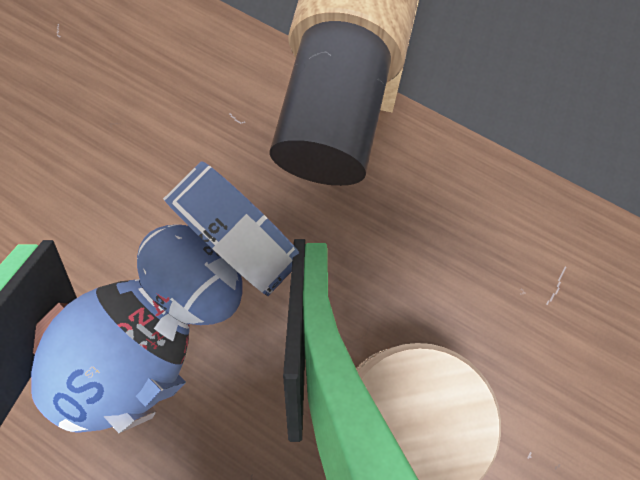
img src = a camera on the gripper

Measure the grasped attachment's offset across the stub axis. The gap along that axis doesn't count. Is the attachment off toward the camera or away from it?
away
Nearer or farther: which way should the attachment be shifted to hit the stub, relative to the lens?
Nearer
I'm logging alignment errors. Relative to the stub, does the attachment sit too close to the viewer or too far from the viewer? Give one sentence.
It sits too far from the viewer.
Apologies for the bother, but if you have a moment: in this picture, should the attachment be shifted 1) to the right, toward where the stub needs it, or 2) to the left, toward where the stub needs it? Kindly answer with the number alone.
1
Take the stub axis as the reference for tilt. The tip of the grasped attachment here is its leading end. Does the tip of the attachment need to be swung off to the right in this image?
No.
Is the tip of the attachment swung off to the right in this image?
Yes.
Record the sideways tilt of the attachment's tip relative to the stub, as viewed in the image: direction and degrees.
Right, 28.8°
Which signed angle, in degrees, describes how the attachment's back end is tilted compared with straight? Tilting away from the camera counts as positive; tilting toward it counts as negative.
+9.6°
